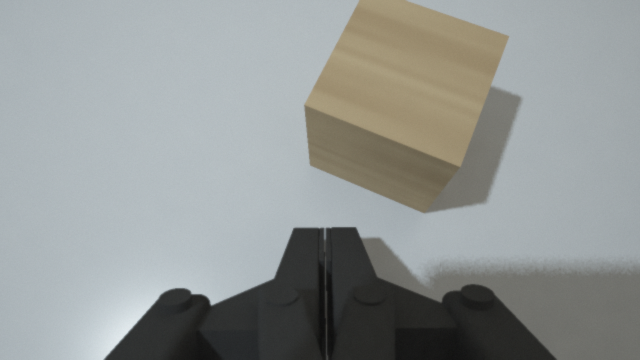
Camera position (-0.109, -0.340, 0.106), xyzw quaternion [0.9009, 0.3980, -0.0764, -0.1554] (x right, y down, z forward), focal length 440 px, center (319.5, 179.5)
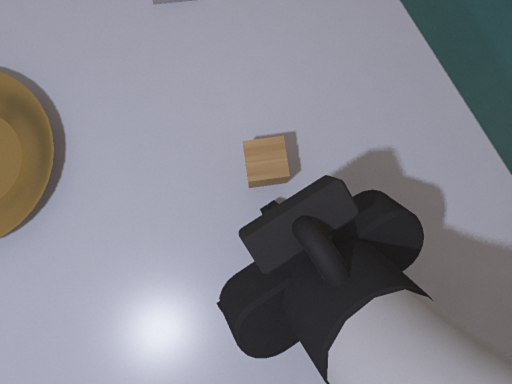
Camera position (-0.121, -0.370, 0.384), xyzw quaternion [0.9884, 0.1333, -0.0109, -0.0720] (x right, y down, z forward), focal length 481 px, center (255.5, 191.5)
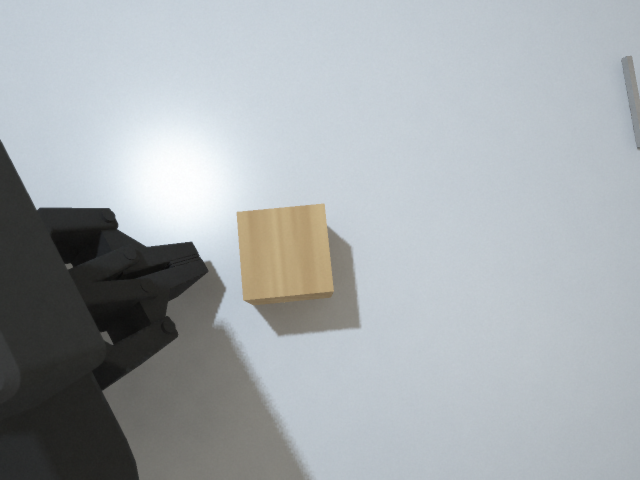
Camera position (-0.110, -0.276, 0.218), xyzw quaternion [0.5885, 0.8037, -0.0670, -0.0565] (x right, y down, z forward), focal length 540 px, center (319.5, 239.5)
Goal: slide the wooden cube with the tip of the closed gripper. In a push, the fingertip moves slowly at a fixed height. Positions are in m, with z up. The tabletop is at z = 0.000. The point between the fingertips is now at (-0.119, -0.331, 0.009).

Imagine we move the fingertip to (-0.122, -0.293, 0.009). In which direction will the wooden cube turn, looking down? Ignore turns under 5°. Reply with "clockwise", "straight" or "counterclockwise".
counterclockwise
